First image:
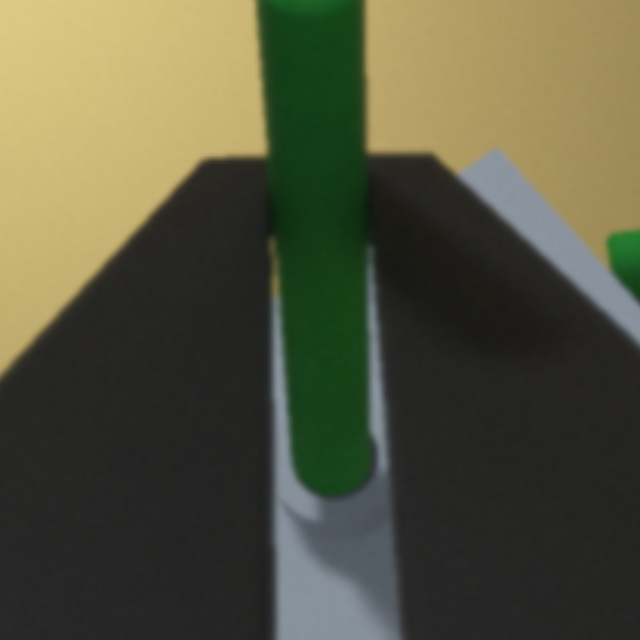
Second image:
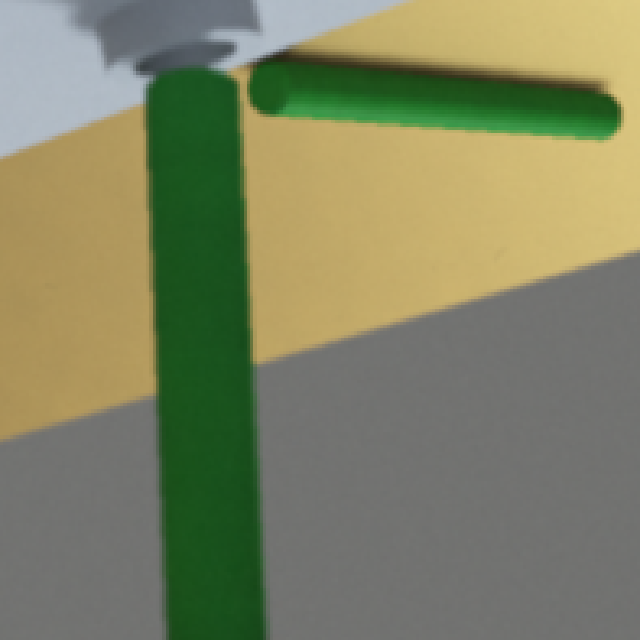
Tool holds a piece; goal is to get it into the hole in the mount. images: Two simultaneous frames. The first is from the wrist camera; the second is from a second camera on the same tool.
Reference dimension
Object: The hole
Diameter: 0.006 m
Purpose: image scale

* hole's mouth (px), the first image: (335, 457)
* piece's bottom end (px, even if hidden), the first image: (330, 459)
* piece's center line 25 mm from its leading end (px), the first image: (323, 291)
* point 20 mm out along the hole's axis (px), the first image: (273, 317)
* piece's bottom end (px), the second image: (191, 79)
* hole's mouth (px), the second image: (185, 59)
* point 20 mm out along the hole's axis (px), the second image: (263, 400)
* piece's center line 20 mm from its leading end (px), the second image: (207, 428)
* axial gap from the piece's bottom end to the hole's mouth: 1.5 mm
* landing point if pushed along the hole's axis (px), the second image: (186, 54)
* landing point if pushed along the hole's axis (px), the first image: (335, 469)
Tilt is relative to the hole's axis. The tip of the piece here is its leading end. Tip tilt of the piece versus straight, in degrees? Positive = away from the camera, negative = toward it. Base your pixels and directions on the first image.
+6°
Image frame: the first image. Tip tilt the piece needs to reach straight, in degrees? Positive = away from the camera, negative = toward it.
-6°
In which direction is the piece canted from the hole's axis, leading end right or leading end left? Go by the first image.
left
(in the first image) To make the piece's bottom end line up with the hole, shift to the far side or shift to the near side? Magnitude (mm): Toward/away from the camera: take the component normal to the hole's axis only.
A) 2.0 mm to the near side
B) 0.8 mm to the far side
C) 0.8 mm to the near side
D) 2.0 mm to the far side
B
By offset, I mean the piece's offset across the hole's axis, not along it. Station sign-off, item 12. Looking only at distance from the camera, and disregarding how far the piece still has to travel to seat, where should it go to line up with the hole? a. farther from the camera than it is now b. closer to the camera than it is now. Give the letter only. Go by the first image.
a
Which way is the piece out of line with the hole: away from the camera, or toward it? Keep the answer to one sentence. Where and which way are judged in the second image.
It is out of line toward the camera.
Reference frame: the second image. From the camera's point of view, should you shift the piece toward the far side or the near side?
The far side
